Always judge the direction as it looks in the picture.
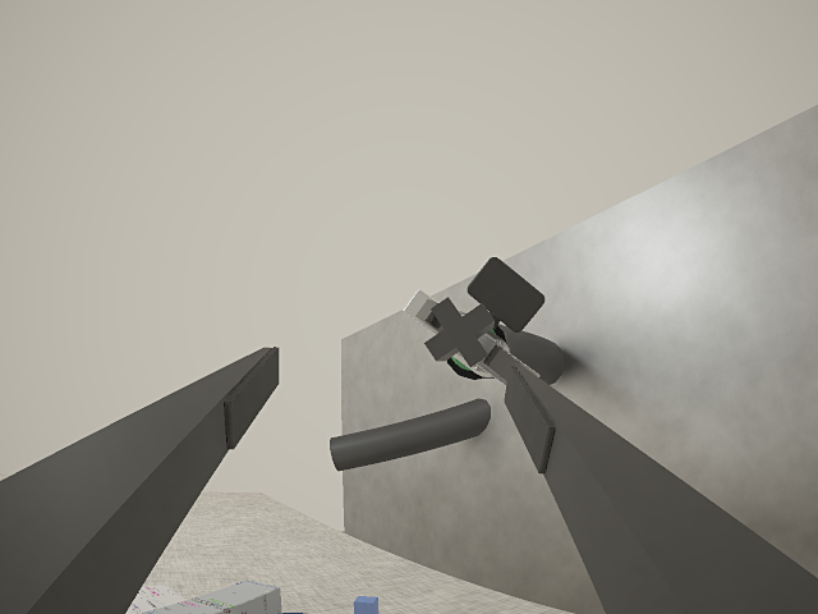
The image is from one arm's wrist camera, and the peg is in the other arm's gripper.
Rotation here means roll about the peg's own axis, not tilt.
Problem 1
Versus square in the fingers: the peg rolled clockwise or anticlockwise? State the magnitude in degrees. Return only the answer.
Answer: clockwise, 19.8 degrees
